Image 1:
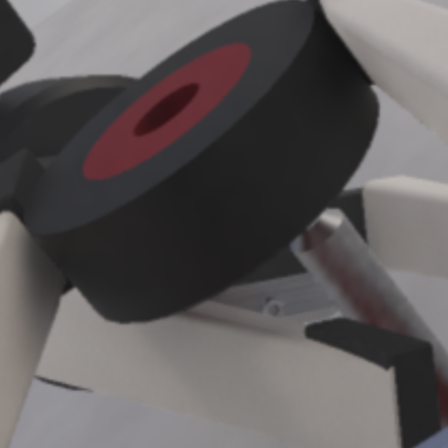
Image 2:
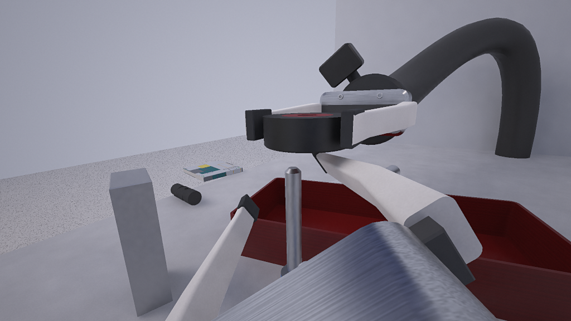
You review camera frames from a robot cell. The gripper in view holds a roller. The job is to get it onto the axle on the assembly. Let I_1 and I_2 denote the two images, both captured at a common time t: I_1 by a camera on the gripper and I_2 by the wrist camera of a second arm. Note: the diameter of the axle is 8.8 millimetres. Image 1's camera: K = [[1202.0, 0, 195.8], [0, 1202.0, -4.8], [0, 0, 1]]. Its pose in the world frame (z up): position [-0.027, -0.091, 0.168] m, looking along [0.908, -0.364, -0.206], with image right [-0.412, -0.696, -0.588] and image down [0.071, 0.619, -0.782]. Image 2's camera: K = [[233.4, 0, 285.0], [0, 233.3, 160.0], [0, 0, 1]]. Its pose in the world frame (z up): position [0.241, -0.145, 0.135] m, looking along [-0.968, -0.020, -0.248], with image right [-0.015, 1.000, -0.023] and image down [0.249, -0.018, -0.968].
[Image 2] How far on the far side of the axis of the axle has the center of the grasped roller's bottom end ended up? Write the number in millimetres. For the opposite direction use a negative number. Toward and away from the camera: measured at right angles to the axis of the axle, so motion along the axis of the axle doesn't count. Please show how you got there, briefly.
Image 2: leading end at (307, 144), axle at (292, 167)
Image 1: leading end at (235, 198), axle at (308, 219)
Let g be the gap along the axis, d the offset away from image 2's camera, and s the offset to the right in image 2
s ≈ 7.7 mm
In image 2 it looks 12.5 mm out along the axis: 0.96 g + 0.28 d - 0.01 s = 12.5
In image 1 it looks 7.9 mm out along the axis: 0.92 g - 0.38 d - 0.12 s = 7.9
Solving: g = 11.6 mm, d = 5.0 mm
Final answer: 5.0
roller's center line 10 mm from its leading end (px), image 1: (190, 141)
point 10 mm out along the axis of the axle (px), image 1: (266, 166)
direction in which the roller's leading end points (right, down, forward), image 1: [0.59, 0.78, 0.21]
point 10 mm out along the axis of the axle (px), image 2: (292, 149)
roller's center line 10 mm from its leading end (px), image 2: (307, 125)
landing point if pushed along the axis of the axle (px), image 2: (307, 165)
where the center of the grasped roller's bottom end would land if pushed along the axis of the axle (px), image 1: (286, 263)
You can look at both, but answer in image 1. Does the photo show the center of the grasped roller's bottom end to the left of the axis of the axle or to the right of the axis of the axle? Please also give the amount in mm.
6.0 mm left
